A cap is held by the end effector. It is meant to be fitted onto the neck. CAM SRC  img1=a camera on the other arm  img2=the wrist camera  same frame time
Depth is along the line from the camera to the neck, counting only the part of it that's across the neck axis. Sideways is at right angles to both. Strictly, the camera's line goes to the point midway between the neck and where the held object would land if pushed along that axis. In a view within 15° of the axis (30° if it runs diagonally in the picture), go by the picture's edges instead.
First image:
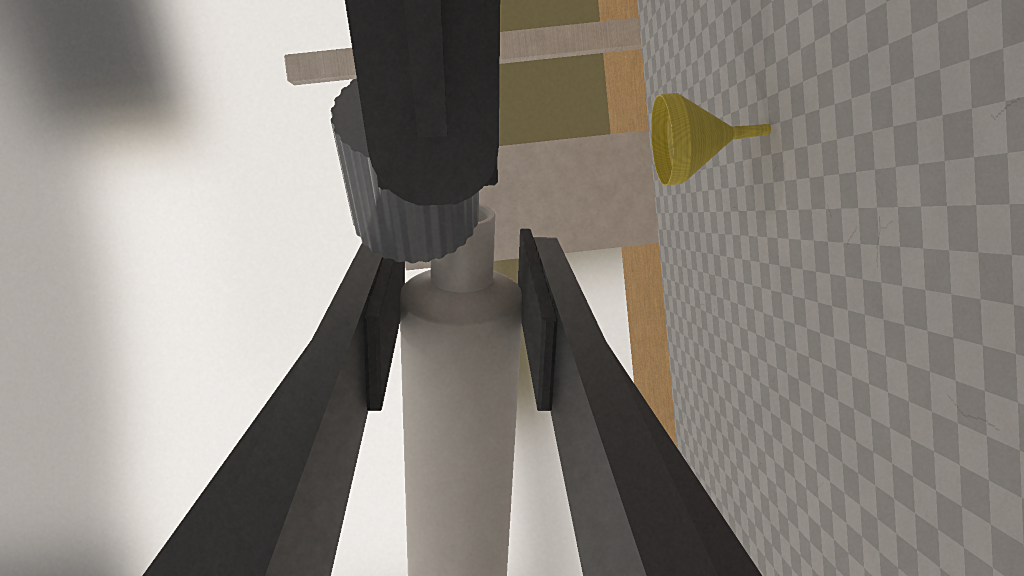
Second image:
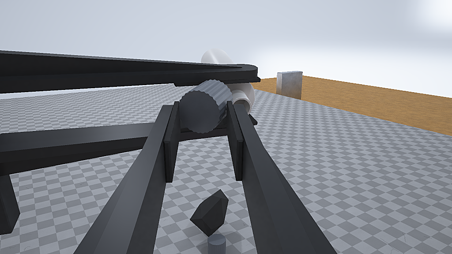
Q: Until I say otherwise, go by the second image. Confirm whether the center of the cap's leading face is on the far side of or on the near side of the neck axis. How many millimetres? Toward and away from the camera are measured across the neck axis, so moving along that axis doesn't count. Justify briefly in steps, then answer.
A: The second image: leading end at (214, 99), neck at (240, 108)
The first image: leading end at (416, 213), neck at (462, 213)
Let g be the gap along the axis, d the offset away from the second image's camera, and s the offset to the right in the second image
s ≈ -9.2 mm
In the second image it looks -9.2 mm out along the axis: 0.41 g + 0.91 d + 0.07 s = -9.2
In the first image it looks -0.2 mm out along the axis: 0.93 g + 0.16 d + 0.34 s = -0.2
Solving: g = 5.2 mm, d = -11.7 mm
So: near side, 11.7 mm
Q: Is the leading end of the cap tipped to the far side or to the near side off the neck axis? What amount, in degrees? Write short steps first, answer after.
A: Leading end at (214, 99)
10 mm back along its center line: (206, 105)
If it were straight, that would be at (217, 107)
The difference has a component of 5.0 px to the near side
At about 2.28 px/mm, that's 5.0 / 2.28 = 2.2 mm
Its rear end leans asin(2.2 / 10) = 13° that way, so its leading end points to the far side
So: far side, 13°
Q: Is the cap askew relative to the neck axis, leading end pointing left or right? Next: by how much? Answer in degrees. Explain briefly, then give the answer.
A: Leading end at (214, 99)
10 mm back along its center line: (206, 105)
If it were straight, that would be at (217, 107)
The difference has a component of 9.3 px left
At about 2.44 px/mm, that's 9.3 / 2.44 = 3.8 mm
Its rear end leans asin(3.8 / 10) = 22° that way, so its leading end points right
So: right, 22°
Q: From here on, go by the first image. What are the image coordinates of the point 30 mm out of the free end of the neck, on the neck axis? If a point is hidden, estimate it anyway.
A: (465, 14)
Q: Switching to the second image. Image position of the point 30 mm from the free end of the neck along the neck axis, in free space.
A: (256, 135)
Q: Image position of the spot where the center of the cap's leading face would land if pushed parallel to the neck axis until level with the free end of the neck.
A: (212, 95)
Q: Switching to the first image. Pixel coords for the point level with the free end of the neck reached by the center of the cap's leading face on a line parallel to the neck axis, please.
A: (416, 247)
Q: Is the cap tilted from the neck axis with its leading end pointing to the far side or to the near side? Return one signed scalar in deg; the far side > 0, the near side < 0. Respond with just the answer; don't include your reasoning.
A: 26
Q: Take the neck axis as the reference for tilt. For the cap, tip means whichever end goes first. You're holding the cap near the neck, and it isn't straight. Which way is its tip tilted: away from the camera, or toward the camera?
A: away
